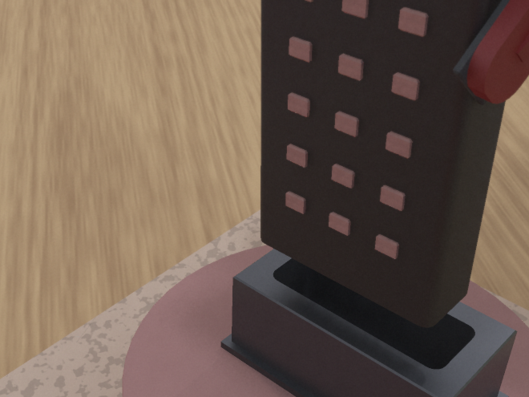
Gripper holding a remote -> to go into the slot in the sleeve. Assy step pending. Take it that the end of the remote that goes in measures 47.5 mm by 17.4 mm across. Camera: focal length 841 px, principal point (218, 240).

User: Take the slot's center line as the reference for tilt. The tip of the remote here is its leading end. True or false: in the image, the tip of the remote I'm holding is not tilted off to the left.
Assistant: True
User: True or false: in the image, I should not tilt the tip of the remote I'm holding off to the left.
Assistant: False
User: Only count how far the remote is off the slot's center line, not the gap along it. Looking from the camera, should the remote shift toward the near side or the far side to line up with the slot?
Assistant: Far side
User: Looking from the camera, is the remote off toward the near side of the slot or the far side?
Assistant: Near side
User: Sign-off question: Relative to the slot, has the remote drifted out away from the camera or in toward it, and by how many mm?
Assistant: In toward the camera, 1.5 mm
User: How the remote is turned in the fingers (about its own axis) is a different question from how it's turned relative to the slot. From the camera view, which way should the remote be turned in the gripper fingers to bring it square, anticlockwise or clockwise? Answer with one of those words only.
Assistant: clockwise
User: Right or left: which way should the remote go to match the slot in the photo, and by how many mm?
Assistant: Right, 3.7 mm
